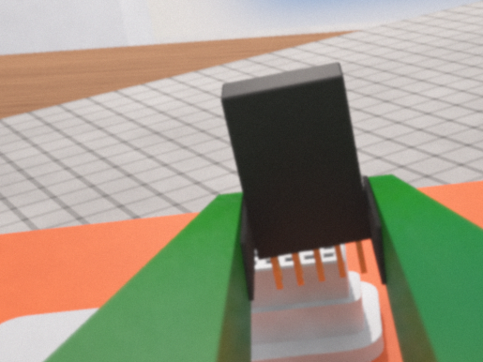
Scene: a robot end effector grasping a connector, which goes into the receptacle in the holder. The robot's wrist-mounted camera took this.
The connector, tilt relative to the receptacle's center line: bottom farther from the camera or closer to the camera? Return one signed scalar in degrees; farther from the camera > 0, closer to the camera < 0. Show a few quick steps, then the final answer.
Bottom at (321, 275)
30 mm back along its center line: (286, 103)
If it were straight, that would be at (298, 99)
The difference has a component of 2.0 px closer to the camera
At about 1.71 px/mm, that's 2.0 / 1.71 = 1.2 mm
Its back end leans asin(1.2 / 30) = 2° that way, so its bottom points farther from the camera
So: 2

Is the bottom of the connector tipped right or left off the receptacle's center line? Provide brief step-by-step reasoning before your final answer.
Bottom at (321, 275)
30 mm back along its center line: (286, 103)
If it were straight, that would be at (298, 99)
The difference has a component of 12.3 px left
At about 6.54 px/mm, that's 12.3 / 6.54 = 1.9 mm
Its back end leans asin(1.9 / 30) = 4° that way, so its bottom points right
So: right

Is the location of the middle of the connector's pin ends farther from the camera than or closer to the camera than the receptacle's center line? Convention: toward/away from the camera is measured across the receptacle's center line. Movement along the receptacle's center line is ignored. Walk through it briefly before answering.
Bottom at (321, 275), receptacle at (290, 255)
Gap along the axis ≈ 2.9 mm
Pushed straight in, it lands at (323, 290)
Its miss has a component of 40.0 px closer to the camera
Scale that way ≈ 2.39 px/mm
Offset = 40.0 / 2.39 = 16.7 mm
So: closer

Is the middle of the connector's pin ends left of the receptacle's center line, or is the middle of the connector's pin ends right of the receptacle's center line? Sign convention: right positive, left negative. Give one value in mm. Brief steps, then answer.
Bottom at (321, 275), receptacle at (290, 255)
Gap along the axis ≈ 2.9 mm
Pushed straight in, it lands at (323, 290)
Its miss has a component of 27.9 px right
Scale that way ≈ 5.75 px/mm
Offset = 27.9 / 5.75 = 4.9 mm
So: 4.9

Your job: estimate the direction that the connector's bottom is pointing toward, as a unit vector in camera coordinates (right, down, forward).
[0.17, 0.88, 0.44]

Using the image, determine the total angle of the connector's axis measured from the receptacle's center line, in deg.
4°
